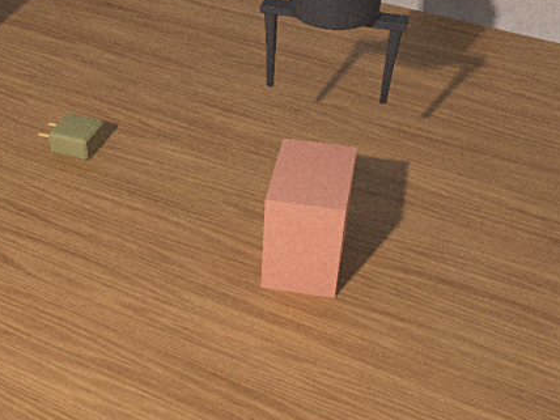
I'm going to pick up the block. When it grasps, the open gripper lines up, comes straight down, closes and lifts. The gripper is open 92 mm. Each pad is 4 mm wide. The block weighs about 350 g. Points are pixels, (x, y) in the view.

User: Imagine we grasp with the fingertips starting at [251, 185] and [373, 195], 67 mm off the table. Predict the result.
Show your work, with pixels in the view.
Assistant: Way in: clear.
The fingers overlap it by 17 mm from their tips.
Width at the pads: 57 mm
Once gripped, the pads press on it about 5° from head-on.
Weight: about 350 g
Center of mass: [308, 217], 1 mm horizontally from the middle of where it's gripped
The pads can hold that.
Answer: It's held firmly, and lifts cleanly.
